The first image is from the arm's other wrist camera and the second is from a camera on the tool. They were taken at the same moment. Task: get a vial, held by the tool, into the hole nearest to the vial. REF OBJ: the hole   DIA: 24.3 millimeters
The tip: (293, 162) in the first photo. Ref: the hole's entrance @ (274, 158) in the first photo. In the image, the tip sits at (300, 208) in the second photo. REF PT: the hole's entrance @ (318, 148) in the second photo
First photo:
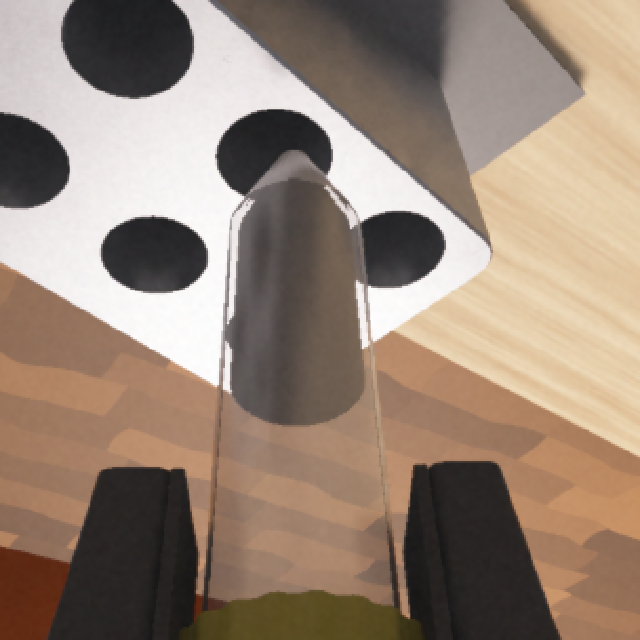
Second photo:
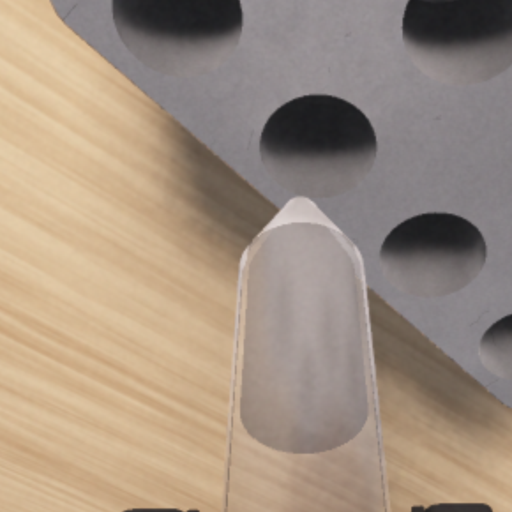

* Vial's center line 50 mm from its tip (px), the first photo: (297, 360)
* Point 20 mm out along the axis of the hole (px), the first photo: (278, 221)
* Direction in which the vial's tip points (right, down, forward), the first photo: [-0.01, -0.66, 0.75]
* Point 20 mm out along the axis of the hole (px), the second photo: (316, 201)
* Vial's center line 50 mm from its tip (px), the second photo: (303, 391)
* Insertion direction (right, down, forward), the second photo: [0.03, -0.65, 0.76]
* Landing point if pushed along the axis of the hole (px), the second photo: (302, 178)
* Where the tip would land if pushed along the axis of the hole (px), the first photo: (290, 128)
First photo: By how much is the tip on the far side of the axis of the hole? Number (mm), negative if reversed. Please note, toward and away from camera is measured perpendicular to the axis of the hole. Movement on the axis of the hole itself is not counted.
-7.2
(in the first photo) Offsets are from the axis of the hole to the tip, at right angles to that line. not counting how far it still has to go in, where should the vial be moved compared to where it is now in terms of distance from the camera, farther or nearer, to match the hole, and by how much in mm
farther, 7.2 mm
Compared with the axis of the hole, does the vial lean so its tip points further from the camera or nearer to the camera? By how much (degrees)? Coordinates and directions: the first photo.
Further, 1°
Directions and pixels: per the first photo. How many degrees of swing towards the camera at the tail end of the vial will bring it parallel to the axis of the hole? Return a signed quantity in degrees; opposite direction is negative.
-1
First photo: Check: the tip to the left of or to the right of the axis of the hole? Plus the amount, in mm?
Right, 3.7 mm
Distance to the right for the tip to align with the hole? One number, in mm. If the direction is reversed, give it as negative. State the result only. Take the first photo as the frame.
-3.7
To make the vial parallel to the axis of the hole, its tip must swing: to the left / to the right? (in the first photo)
Left
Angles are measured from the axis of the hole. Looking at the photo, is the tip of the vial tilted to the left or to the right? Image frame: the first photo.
To the right.
